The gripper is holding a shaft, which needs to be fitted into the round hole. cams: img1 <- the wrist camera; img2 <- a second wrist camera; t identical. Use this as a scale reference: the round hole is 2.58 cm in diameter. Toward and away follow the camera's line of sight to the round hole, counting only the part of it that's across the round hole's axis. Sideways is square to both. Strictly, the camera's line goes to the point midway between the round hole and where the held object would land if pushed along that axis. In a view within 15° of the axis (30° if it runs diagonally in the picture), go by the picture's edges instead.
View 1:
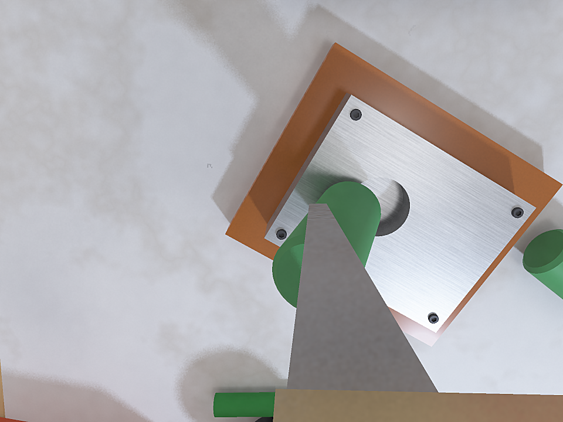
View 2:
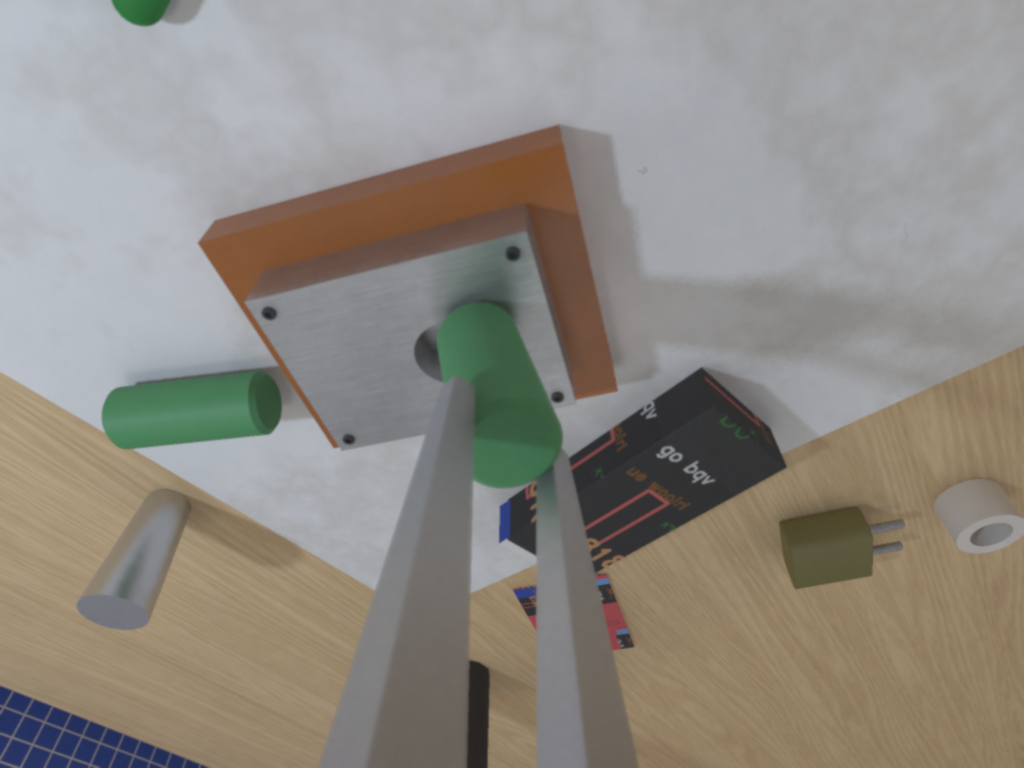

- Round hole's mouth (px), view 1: (378, 207)
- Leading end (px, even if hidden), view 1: (349, 210)
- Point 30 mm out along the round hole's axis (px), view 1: (393, 232)
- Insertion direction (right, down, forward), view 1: [0.04, -0.30, 0.95]
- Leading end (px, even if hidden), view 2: (477, 337)
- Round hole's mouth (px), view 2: (453, 354)
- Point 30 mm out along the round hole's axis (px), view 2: (446, 417)
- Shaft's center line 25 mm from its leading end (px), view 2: (488, 374)
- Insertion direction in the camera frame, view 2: [0.00, -0.65, 0.76]
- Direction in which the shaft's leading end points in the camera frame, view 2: [-0.17, -0.47, 0.87]
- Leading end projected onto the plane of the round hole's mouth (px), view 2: (477, 332)
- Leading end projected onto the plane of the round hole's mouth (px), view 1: (349, 208)
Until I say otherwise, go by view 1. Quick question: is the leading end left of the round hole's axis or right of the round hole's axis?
Left
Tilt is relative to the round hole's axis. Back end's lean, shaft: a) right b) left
b
